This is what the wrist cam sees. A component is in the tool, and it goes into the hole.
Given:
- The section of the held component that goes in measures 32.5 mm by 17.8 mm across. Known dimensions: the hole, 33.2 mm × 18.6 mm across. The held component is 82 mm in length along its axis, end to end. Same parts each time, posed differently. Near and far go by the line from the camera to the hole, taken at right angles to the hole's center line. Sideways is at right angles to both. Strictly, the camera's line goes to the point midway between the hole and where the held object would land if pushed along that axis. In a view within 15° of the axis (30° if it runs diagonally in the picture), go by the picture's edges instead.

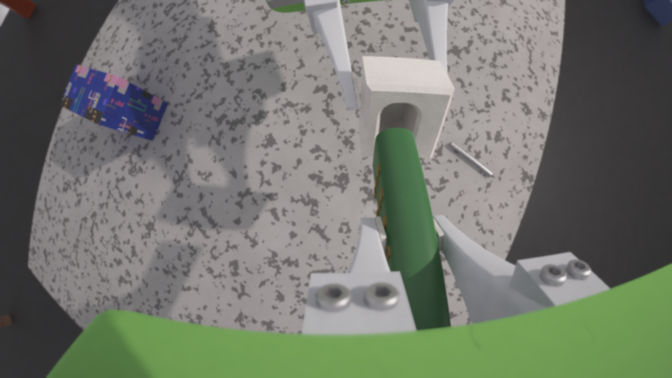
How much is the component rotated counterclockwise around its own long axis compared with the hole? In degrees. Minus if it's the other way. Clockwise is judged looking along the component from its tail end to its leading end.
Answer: 1

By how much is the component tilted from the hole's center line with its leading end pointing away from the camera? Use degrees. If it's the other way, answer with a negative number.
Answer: -2

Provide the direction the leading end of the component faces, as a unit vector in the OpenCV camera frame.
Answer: [-0.02, -0.83, 0.56]

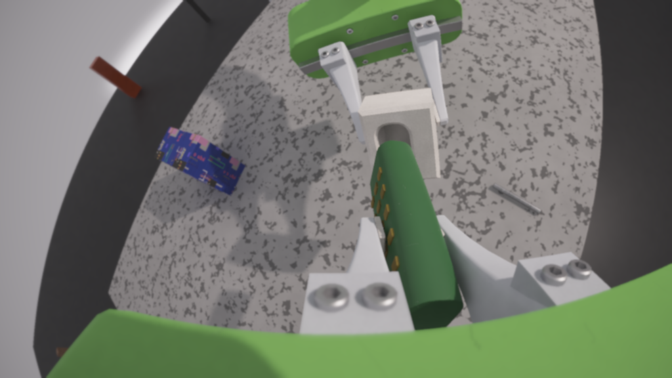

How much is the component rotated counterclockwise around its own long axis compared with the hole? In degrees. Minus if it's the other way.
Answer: -21

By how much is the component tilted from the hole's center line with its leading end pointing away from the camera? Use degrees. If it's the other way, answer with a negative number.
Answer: -1

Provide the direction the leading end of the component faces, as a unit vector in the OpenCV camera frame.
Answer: [0.01, -0.63, 0.78]

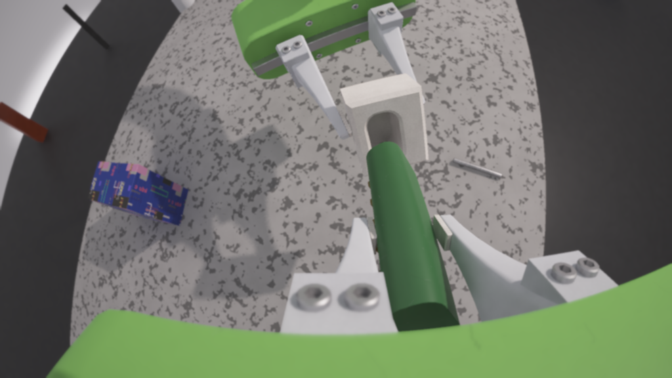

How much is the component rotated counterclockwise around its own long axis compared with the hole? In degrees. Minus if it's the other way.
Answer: 19

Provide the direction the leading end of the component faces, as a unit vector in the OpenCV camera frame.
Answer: [0.01, -0.63, 0.78]

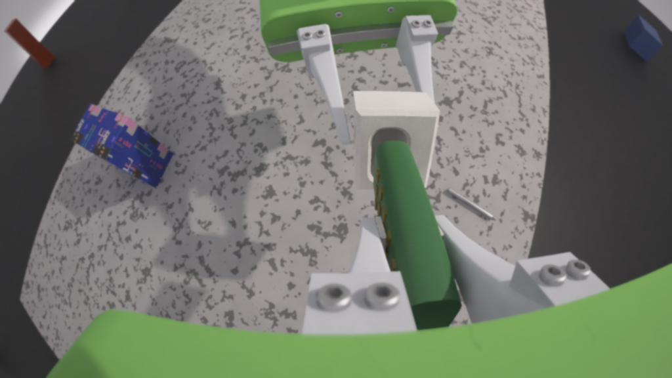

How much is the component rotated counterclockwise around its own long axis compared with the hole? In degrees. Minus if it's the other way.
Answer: 0

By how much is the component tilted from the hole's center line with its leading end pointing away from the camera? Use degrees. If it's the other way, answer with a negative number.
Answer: 0

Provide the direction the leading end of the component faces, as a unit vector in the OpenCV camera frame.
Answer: [0.01, -0.63, 0.78]

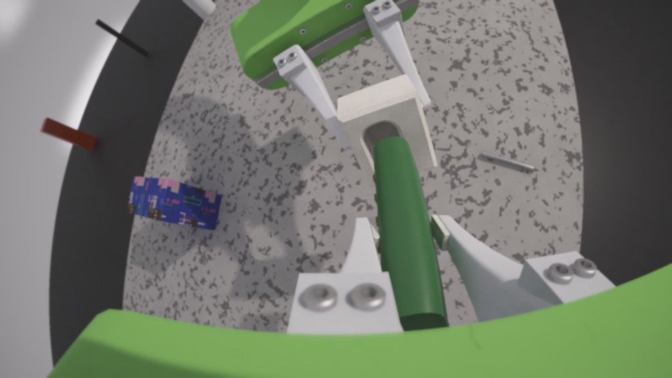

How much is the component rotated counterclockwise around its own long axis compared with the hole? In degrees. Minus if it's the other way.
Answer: 2

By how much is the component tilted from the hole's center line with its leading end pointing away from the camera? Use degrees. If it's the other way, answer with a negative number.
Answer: -3

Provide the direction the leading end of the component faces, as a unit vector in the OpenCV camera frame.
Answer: [0.04, -0.70, 0.72]

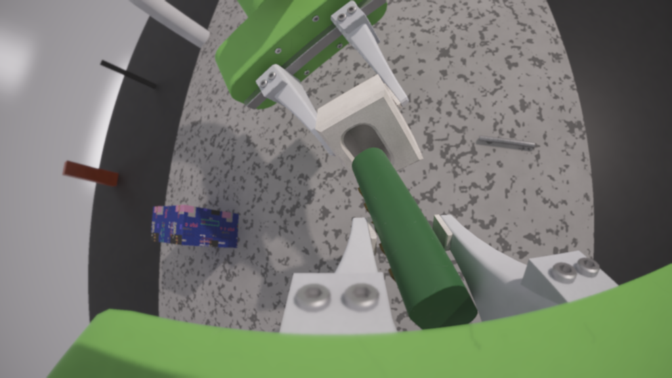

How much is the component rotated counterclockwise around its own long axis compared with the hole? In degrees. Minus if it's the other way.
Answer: 0

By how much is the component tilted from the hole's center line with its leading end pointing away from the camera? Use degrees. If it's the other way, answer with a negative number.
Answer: 4

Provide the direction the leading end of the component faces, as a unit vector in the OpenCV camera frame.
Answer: [-0.15, -0.54, 0.83]

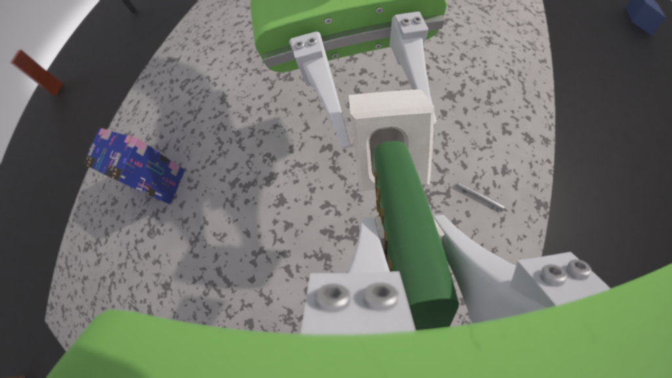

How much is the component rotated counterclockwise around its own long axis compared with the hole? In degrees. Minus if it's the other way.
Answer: 0

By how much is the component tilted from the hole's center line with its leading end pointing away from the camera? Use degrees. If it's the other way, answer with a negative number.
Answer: 0

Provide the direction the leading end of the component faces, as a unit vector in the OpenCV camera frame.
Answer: [0.01, -0.62, 0.78]

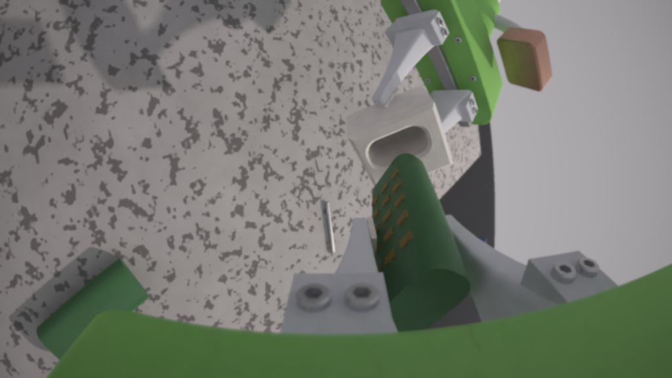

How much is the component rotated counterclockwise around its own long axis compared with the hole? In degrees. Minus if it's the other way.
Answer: 34

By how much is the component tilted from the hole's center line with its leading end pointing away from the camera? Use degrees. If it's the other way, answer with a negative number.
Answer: 13

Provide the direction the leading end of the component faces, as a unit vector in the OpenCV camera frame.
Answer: [0.11, -0.45, 0.88]
